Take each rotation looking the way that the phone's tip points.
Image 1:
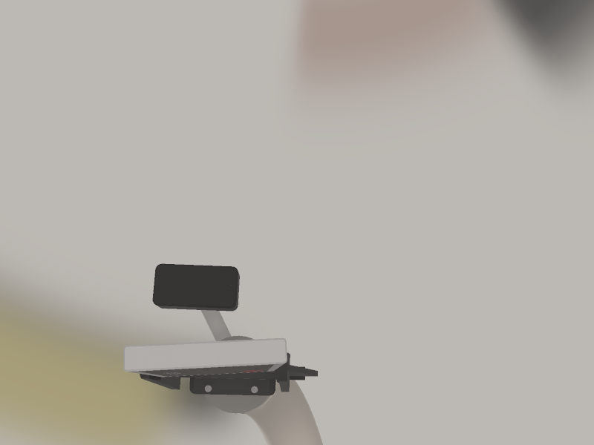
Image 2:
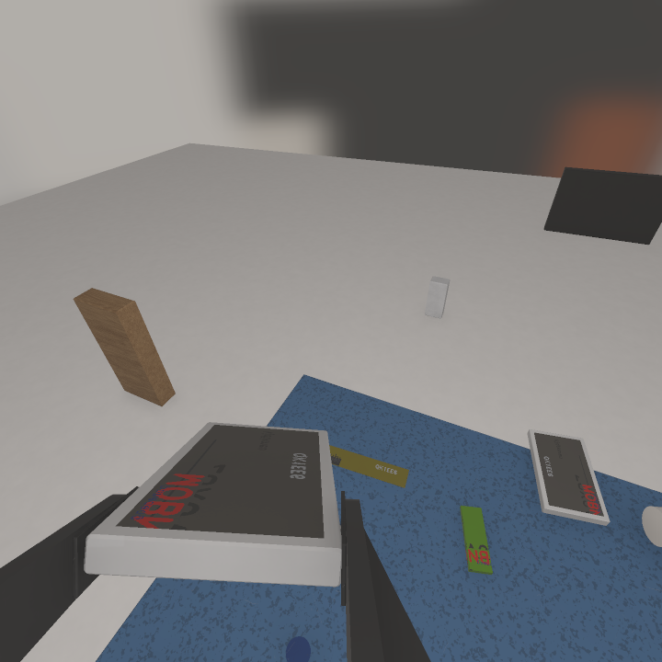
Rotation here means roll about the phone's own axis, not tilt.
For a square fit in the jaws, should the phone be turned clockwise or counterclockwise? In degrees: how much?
4 deg counterclockwise
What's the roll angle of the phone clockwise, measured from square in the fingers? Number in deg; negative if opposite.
4
